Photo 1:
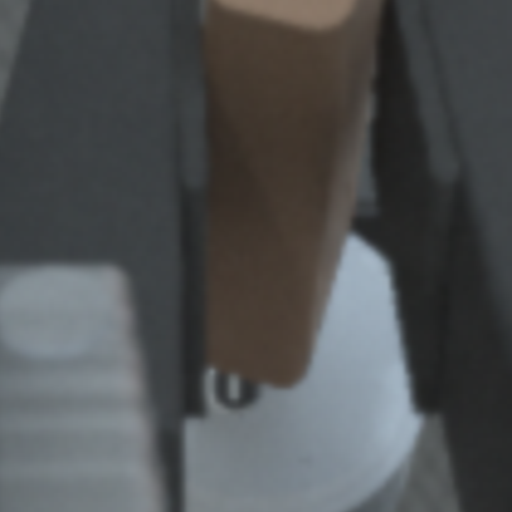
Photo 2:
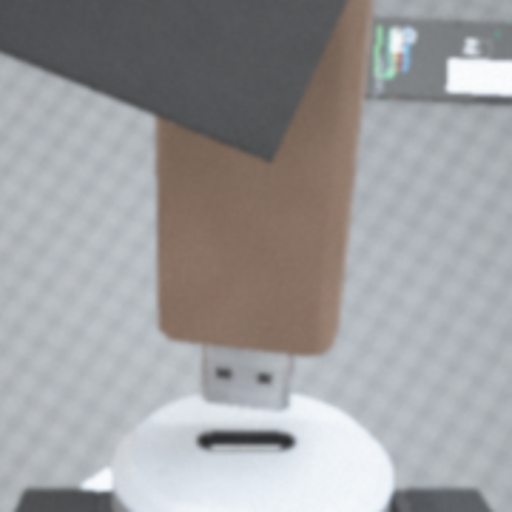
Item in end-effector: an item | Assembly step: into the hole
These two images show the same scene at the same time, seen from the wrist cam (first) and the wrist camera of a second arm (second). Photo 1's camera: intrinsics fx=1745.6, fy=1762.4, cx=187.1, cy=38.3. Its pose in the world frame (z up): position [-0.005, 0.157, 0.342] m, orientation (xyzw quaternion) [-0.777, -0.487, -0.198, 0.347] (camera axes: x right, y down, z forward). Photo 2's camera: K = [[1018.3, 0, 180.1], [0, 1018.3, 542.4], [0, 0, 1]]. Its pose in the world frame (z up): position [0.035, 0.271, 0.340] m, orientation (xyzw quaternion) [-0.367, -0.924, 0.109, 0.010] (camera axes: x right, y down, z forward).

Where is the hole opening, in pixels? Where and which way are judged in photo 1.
[236, 353]
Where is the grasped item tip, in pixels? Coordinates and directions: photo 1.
[273, 328]
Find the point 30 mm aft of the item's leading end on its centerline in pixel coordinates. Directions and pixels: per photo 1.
[292, 105]
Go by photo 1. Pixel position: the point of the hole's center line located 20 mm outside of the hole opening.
[242, 226]
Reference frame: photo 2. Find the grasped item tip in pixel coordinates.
[245, 402]
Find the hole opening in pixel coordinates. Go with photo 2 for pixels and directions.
[246, 441]
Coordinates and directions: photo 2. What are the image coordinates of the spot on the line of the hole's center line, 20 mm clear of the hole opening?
[255, 237]
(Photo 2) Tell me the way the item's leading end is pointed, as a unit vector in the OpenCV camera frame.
[0.00, 0.80, 0.60]
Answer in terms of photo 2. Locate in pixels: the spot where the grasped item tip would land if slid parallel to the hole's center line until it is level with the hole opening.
[243, 455]
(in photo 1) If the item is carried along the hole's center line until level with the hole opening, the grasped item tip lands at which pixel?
[270, 360]
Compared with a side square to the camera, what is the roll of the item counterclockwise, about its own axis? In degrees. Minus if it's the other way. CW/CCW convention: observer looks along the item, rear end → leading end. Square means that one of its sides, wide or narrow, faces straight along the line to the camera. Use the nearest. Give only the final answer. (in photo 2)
-10
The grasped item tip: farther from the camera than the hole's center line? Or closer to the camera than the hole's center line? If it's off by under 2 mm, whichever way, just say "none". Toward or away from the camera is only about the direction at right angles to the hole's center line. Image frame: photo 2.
Closer
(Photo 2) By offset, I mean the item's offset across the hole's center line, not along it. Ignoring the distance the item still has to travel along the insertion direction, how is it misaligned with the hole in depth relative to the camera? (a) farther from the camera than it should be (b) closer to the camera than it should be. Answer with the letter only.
b
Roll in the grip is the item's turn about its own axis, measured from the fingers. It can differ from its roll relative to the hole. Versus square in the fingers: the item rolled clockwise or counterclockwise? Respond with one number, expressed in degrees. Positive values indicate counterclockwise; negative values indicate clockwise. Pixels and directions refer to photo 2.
-19
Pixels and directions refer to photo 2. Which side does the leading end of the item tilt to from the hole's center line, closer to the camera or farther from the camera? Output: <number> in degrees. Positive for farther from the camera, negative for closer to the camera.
0
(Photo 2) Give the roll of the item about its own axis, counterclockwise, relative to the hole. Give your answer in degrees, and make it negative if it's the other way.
-14
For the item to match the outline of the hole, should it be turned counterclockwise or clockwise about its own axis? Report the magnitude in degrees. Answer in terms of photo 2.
Counterclockwise, 14 degrees
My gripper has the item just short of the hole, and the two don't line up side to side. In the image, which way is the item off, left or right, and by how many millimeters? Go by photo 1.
Right, 2.6 mm
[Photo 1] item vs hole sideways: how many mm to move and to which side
2.6 mm, left
